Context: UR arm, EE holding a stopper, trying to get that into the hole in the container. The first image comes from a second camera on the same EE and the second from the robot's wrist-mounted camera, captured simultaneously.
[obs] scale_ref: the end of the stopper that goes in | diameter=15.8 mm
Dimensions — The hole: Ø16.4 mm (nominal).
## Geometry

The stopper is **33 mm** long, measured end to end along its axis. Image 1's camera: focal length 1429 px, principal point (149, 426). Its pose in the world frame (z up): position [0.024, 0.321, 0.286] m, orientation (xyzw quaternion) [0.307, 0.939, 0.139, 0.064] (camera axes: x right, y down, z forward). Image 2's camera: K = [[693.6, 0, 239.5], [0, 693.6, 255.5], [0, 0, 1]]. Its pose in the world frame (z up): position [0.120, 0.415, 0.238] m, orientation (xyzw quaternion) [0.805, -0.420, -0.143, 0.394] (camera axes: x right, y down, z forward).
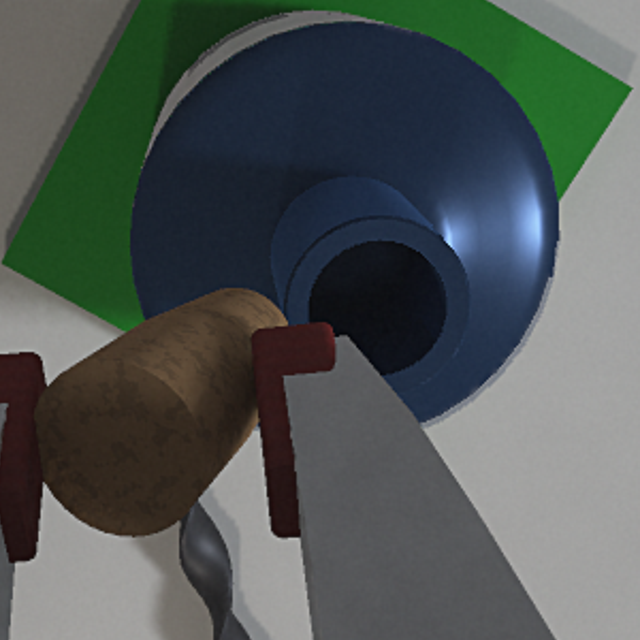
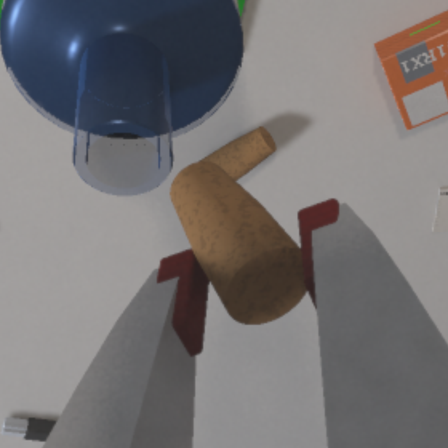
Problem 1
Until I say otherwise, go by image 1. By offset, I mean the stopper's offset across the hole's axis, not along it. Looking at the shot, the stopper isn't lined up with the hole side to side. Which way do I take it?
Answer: Right

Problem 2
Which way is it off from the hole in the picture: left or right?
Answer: Left

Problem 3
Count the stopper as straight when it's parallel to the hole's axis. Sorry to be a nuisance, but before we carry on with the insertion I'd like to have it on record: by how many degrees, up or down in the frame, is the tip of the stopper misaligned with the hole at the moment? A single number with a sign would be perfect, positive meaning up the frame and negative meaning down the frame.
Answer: +4°

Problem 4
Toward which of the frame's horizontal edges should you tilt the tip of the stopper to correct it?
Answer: Toward the bottom edge

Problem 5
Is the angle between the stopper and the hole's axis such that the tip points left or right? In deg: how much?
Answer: 20 degrees right

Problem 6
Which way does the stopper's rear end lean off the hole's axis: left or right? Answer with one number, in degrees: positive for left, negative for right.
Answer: 20
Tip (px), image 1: (238, 342)
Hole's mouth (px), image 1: (377, 309)
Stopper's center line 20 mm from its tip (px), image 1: (170, 402)
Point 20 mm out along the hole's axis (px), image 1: (399, 351)
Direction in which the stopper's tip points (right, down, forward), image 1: [0.38, -0.34, 0.86]
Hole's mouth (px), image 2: (123, 161)
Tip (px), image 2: (198, 187)
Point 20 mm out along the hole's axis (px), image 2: (122, 227)
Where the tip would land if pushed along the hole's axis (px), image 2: (194, 139)
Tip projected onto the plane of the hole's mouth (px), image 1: (235, 311)

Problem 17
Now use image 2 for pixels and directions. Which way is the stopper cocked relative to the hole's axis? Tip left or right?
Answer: Left

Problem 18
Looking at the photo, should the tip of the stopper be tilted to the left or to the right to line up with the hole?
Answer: To the right.
